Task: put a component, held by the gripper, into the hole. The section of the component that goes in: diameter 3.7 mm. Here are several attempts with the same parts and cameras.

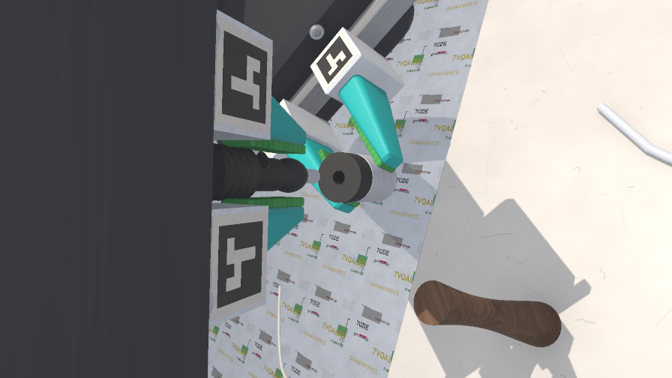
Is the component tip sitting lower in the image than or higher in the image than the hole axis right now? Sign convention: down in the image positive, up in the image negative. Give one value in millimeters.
0.0
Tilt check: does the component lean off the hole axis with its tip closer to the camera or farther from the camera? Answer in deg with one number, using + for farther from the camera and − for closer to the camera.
0
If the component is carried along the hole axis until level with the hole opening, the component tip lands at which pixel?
(338, 177)

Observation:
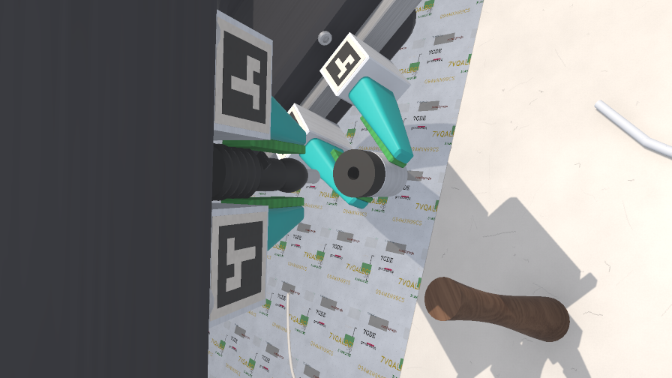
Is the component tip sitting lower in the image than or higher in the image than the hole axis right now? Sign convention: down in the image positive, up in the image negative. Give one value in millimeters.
1.4
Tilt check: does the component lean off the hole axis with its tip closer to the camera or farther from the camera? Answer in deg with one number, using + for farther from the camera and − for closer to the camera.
0
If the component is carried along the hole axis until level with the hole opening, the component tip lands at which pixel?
(352, 178)

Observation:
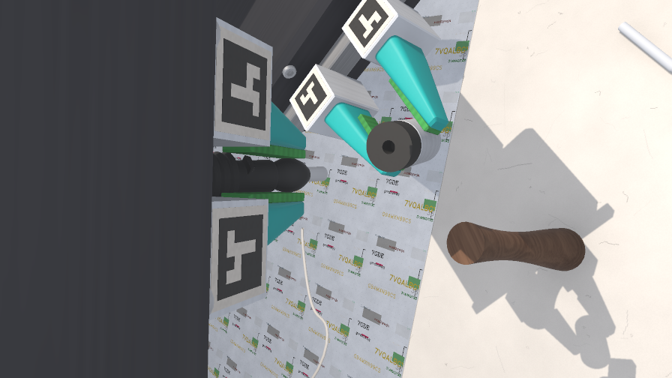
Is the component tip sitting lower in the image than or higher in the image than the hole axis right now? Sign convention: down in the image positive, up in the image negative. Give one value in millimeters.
2.8
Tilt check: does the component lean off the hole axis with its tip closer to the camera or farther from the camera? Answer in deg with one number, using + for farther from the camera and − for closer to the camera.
-15
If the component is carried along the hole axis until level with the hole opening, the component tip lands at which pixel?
(363, 163)

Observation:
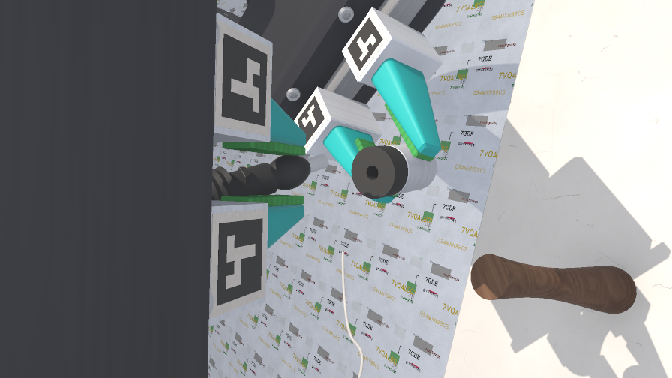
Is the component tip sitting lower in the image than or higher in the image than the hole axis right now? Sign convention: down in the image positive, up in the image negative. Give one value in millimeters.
-4.5
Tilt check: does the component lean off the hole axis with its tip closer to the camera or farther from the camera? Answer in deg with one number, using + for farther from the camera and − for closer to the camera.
-14
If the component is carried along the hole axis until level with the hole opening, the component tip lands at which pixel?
(358, 157)

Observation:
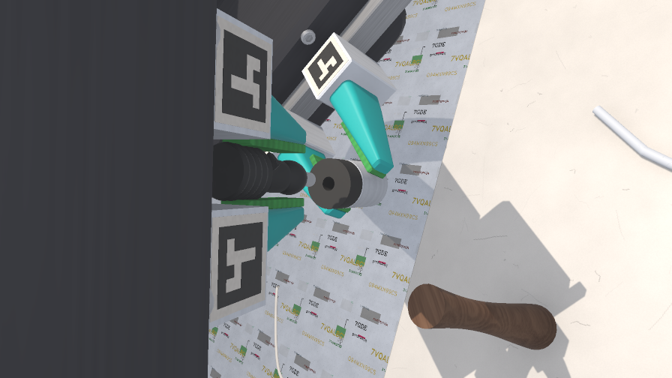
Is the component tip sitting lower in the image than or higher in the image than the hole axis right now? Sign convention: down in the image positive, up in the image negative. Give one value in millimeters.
-1.0
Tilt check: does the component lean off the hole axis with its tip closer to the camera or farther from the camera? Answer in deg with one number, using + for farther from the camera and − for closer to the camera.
8
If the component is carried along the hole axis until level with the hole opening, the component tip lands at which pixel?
(331, 180)

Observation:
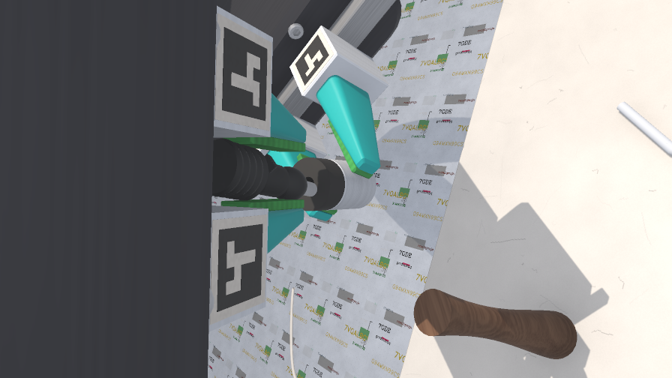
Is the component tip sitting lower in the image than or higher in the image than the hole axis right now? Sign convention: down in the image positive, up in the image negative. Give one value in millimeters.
1.4
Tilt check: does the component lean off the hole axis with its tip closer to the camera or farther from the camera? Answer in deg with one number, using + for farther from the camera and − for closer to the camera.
8
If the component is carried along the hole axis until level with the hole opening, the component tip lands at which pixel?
(314, 189)

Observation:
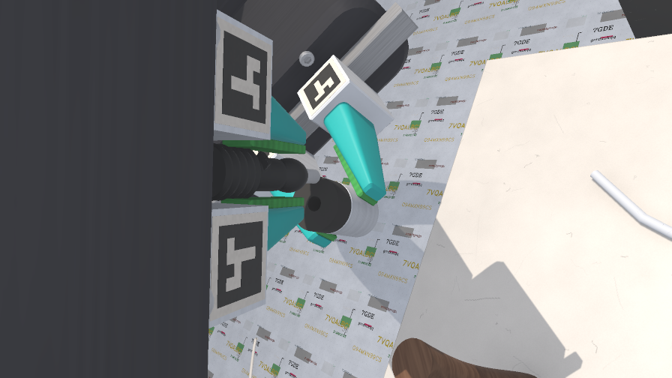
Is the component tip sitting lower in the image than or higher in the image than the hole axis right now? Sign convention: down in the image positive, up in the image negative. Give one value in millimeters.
-6.8
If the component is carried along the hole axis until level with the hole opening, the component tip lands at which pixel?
(315, 176)
